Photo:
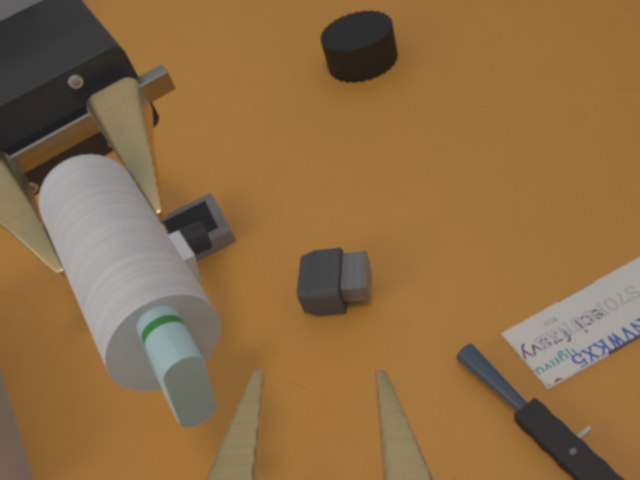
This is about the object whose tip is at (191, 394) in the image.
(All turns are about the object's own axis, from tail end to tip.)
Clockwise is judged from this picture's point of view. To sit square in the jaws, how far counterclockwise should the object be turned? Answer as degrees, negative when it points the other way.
12

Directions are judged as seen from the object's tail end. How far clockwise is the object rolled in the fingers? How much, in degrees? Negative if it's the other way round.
-12
